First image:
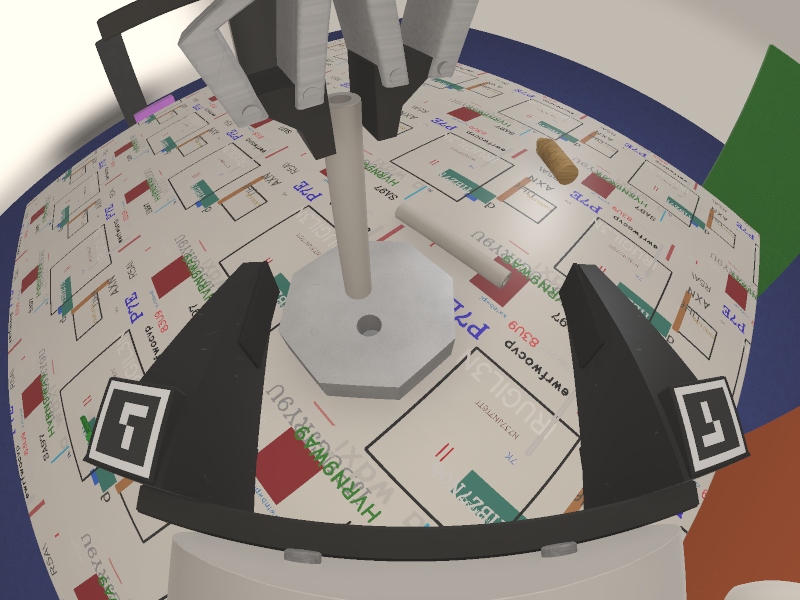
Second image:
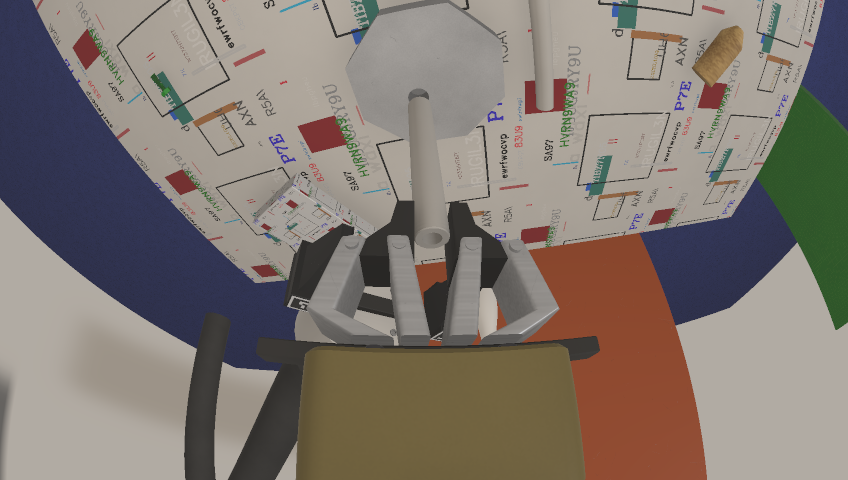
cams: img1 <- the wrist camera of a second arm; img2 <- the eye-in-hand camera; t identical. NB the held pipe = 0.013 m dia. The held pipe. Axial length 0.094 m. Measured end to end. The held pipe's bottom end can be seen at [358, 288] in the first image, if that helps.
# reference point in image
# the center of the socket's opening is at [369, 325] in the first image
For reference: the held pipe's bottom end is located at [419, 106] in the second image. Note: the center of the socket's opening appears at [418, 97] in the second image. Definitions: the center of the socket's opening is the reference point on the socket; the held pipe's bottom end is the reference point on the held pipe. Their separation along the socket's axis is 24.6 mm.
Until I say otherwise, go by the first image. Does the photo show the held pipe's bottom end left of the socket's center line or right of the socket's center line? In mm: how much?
2 mm left
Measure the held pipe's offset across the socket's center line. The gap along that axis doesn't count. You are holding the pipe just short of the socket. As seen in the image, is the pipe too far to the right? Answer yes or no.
No
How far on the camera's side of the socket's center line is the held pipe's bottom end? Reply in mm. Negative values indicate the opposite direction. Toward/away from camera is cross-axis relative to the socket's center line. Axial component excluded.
-7
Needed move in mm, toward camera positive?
7 mm
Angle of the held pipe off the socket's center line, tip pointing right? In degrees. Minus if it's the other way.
-2
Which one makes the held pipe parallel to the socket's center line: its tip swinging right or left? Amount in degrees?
2° right
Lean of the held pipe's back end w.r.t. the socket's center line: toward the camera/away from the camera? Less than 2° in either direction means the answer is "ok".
ok
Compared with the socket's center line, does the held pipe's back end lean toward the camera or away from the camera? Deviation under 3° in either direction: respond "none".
none
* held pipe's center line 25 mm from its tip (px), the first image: [354, 253]
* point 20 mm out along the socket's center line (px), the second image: [418, 112]
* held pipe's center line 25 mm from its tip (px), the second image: [421, 130]
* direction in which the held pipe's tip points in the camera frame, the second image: [-0.06, -0.80, 0.59]
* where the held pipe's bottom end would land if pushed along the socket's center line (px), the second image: [418, 87]
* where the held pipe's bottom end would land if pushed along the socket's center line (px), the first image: [363, 315]
